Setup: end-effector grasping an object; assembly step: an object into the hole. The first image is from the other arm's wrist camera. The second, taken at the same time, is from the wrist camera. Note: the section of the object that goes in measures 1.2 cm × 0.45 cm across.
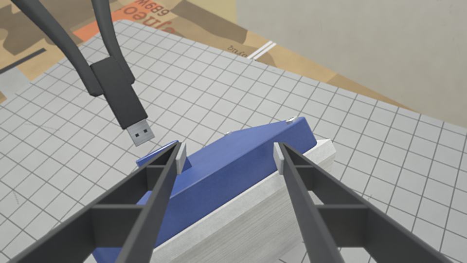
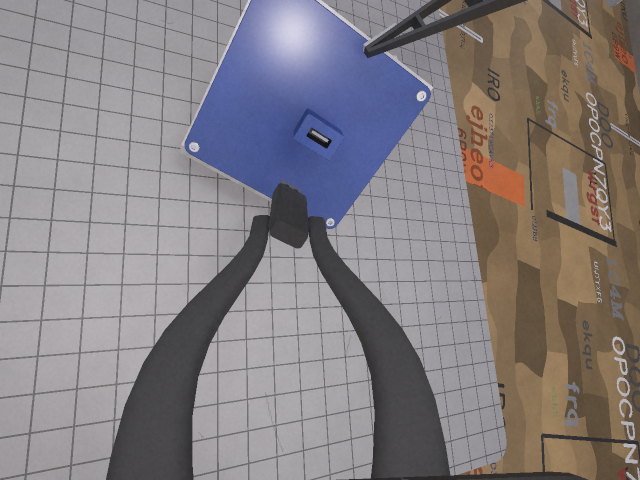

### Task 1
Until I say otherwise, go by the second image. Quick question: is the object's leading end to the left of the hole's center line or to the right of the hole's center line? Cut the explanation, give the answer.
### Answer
Left

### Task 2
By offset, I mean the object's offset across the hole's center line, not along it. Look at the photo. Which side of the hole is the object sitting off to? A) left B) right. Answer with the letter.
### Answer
A

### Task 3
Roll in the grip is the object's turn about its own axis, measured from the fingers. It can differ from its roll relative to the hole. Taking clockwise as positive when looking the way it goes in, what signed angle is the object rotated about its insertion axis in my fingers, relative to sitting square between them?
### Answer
29°

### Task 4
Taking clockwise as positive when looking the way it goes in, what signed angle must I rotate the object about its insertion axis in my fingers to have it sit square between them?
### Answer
-29°

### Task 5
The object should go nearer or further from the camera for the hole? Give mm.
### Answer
Nearer, 22.7 mm.
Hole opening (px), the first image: (156, 150)
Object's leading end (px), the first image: (145, 142)
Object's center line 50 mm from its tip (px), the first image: (103, 64)
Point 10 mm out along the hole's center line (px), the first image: (146, 133)
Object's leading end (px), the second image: (289, 187)
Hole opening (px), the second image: (319, 138)
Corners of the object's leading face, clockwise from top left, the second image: (281, 178), (301, 189), (297, 196), (277, 185)
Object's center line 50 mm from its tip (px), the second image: (288, 232)
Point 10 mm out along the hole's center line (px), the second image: (320, 143)
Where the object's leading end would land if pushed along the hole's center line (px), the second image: (289, 183)
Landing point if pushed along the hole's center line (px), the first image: (150, 151)

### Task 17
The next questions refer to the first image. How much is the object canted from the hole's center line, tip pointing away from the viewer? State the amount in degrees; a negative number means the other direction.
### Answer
0
